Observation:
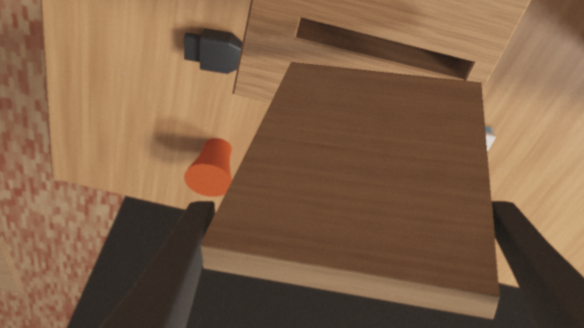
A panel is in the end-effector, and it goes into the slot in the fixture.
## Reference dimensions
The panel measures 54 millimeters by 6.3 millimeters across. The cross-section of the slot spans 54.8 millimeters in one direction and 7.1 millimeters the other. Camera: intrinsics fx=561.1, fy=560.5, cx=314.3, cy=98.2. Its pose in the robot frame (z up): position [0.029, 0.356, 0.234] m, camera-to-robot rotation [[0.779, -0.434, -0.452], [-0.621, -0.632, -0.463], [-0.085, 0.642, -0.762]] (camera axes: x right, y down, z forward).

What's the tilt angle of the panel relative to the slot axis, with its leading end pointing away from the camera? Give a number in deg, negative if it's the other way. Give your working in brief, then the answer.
Leading end at (382,80)
50 mm back along its center line: (359,198)
If it were straight, that would be at (389,211)
The difference has a component of 12.3 px nearer to the camera
At about 3.26 px/mm, that's 12.3 / 3.26 = 3.8 mm
Its tail end leans asin(3.8 / 50) = 4° that way, so its leading end points further from the camera
Final answer: 4

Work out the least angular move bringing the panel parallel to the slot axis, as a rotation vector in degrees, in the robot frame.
[7, 4, -1]

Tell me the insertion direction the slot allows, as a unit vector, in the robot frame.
[-0.06, -0.04, -1.00]

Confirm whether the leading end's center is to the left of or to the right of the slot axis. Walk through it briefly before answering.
Leading end at (382,80), slot at (384,50)
Gap along the axis ≈ 15.1 mm
Pushed straight in, it lands at (381,53)
Its miss has a component of 3.2 px to the left
Scale that way ≈ 3.27 px/mm
Offset = 3.2 / 3.27 = 1.0 mm
Final answer: left

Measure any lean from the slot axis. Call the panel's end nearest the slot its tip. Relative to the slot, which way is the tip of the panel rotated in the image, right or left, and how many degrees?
Right, 7 degrees

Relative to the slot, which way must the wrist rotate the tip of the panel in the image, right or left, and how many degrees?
Left, 7 degrees

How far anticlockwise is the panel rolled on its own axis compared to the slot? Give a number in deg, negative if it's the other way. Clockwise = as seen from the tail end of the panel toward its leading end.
14

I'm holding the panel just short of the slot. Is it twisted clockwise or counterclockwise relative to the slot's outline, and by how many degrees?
Counterclockwise, 14 degrees.

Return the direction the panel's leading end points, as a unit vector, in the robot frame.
[0.01, -0.17, -0.98]

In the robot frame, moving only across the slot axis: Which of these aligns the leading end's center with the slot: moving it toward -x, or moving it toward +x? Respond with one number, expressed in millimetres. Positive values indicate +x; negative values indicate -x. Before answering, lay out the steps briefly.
Move to the right ≈ 1.0 mm, along [0.85, -0.52, -0.03]
Move further from the camera ≈ -1.0 mm, along [-0.52, -0.85, 0.07]
x: 1.0 × 0.85 + -1.0 × -0.52 = 1.4 mm
Final answer: 1.4

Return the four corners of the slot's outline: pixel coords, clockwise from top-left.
(300,18), (473,62), (464,80), (295,38)

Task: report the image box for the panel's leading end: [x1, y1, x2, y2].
[291, 61, 481, 101]

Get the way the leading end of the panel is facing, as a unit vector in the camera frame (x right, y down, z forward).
[0.20, -0.53, 0.82]

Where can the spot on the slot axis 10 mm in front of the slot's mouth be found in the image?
(385,68)
